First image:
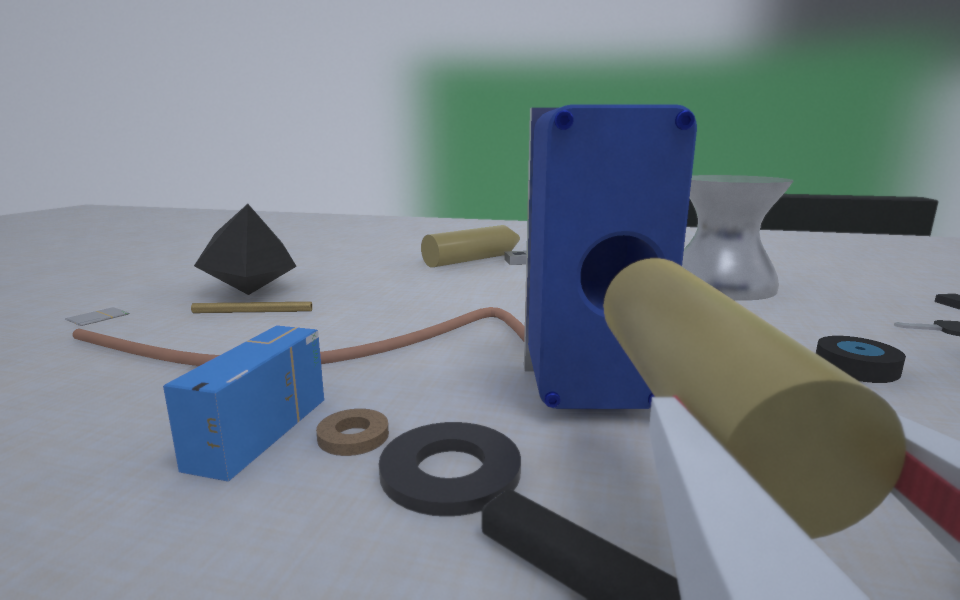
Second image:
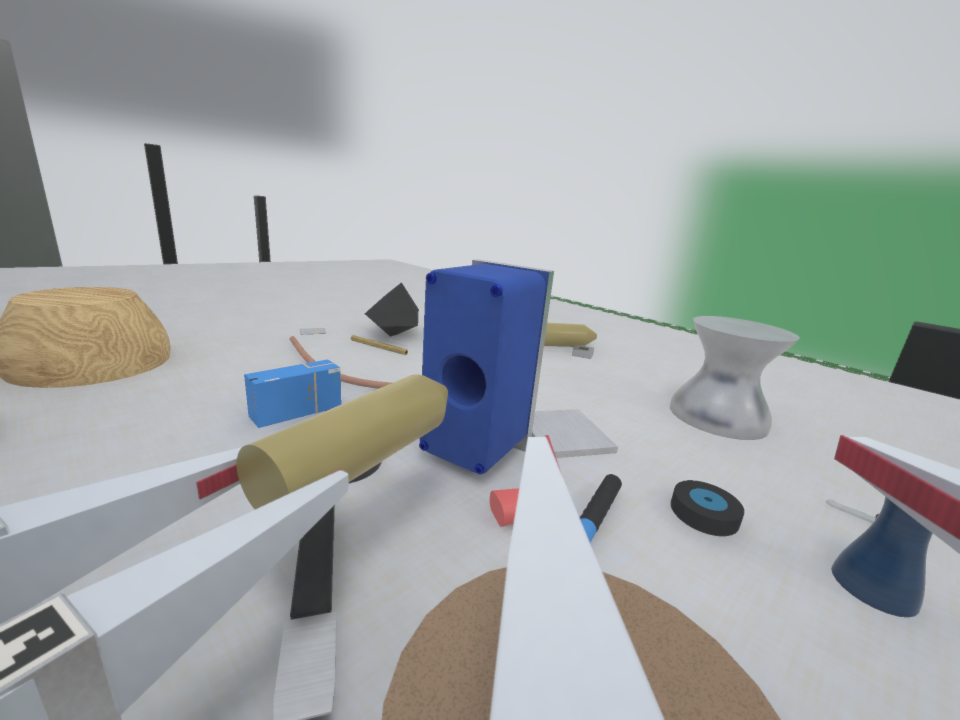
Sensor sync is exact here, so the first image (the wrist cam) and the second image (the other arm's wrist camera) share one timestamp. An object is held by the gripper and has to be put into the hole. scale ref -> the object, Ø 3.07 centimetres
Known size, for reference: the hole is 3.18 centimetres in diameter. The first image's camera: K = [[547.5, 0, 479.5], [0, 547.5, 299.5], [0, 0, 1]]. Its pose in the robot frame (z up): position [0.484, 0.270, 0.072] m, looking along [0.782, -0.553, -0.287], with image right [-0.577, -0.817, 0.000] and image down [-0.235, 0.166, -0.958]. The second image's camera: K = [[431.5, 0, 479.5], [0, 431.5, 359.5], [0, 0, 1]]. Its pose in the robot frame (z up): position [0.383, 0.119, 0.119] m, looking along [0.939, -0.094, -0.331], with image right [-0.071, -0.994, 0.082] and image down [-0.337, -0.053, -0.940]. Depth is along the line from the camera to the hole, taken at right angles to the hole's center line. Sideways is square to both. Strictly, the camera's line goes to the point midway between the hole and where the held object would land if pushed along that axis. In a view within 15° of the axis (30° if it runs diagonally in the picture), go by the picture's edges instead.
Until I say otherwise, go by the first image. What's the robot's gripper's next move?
It's lined up and straight, so guide it straight in.
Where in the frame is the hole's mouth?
(621, 276)
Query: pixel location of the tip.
(635, 289)
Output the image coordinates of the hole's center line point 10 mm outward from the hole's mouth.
(628, 282)
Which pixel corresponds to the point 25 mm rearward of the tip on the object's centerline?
(657, 310)
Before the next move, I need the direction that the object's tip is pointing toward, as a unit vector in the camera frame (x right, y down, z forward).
[0.00, -0.29, 0.96]
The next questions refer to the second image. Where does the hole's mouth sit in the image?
(461, 381)
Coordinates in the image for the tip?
(442, 391)
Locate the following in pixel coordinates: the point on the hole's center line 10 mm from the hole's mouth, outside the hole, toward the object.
(451, 386)
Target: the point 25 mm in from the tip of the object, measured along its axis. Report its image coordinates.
(413, 406)
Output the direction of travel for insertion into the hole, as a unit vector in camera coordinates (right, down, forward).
[0.52, -0.24, 0.82]
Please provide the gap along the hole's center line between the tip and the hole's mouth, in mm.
19.7
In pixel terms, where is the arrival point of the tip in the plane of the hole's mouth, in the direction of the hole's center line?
(461, 381)
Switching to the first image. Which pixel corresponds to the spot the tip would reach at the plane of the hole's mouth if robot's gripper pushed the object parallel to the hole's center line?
(621, 275)
